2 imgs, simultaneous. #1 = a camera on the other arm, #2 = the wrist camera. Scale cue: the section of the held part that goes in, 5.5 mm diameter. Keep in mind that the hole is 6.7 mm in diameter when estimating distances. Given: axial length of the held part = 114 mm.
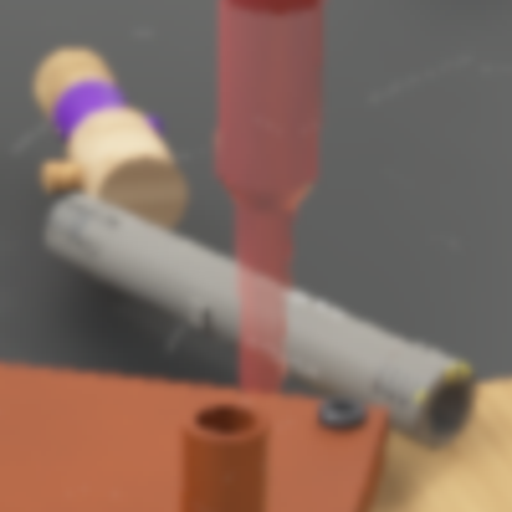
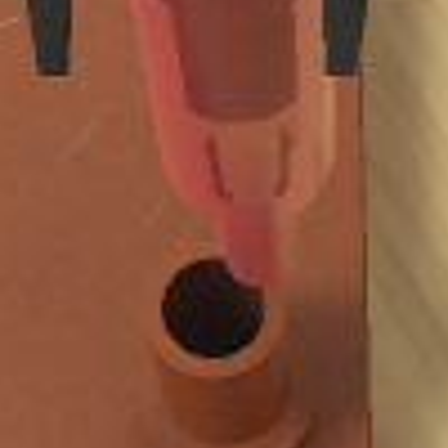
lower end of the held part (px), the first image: [260, 386]
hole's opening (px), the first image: [225, 419]
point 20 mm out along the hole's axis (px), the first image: [230, 239]
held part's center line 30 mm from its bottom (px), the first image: [269, 108]
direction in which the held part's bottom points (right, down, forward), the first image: [-0.05, 0.88, 0.47]
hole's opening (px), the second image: [213, 307]
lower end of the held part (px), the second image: [259, 254]
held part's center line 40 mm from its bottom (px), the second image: [237, 46]
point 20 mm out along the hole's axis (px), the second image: [198, 222]
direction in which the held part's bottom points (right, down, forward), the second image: [0.05, 0.31, 0.95]
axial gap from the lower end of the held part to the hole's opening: 2.9 mm
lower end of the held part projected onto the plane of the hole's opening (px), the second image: [260, 266]
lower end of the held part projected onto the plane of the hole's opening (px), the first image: [260, 411]
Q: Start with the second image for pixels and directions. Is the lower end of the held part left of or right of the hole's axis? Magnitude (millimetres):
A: right, 3.0 mm
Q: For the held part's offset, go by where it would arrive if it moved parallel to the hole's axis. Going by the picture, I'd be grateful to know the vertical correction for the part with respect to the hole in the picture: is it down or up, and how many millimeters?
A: Down, 2.7 mm
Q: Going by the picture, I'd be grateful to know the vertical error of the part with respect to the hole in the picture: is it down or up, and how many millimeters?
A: Up, 2.7 mm
